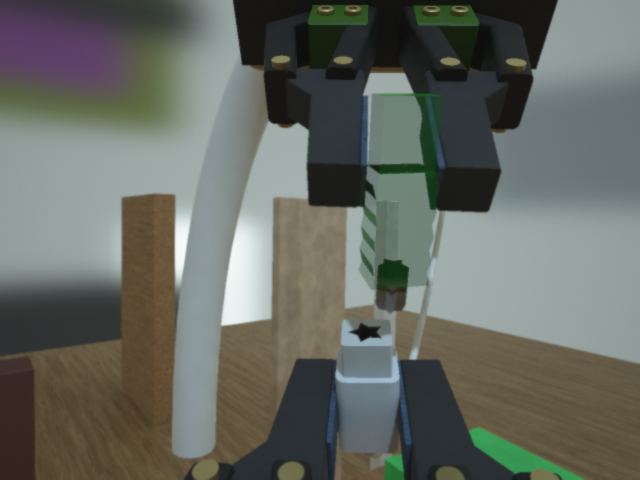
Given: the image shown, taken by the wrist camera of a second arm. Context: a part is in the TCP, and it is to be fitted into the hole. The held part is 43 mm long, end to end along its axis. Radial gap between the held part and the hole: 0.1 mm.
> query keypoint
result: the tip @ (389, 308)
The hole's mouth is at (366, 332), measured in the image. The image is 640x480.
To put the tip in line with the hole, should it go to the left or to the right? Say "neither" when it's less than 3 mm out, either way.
Left

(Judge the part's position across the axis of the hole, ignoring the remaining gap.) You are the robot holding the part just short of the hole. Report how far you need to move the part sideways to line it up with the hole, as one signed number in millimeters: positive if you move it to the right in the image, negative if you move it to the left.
-5.1 mm

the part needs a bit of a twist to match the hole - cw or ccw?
cw

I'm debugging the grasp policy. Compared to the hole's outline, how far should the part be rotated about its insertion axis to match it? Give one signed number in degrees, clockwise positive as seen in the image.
16°

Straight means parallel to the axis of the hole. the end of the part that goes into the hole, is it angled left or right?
left

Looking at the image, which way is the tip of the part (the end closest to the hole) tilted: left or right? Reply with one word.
left

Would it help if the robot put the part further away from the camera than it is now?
Yes

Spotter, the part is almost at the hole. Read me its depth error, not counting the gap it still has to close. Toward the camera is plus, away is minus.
+1.3 mm

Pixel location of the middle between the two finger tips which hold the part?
(399, 188)

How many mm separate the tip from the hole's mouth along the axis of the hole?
6.9 mm

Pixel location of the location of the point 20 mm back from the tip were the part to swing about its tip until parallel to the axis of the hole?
(390, 218)

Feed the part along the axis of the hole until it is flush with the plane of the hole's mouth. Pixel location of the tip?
(389, 335)

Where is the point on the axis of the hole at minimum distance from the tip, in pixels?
(365, 304)
